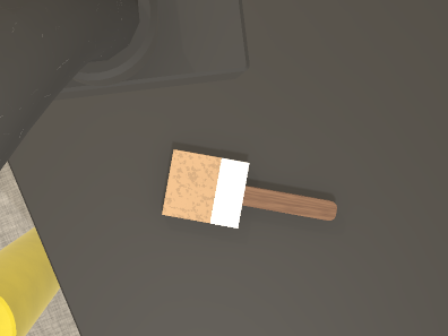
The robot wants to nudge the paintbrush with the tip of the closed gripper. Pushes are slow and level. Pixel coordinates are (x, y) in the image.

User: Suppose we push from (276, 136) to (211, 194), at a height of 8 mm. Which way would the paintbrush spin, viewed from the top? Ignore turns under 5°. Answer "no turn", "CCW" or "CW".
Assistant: CCW
